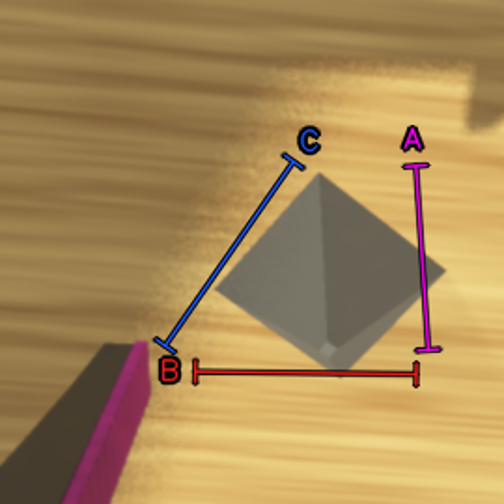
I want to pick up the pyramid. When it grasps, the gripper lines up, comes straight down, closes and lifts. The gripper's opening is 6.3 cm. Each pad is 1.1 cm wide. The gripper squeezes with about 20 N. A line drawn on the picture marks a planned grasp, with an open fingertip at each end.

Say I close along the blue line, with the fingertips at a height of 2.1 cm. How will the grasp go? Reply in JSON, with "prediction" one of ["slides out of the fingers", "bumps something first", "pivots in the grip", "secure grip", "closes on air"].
{"prediction": "closes on air"}
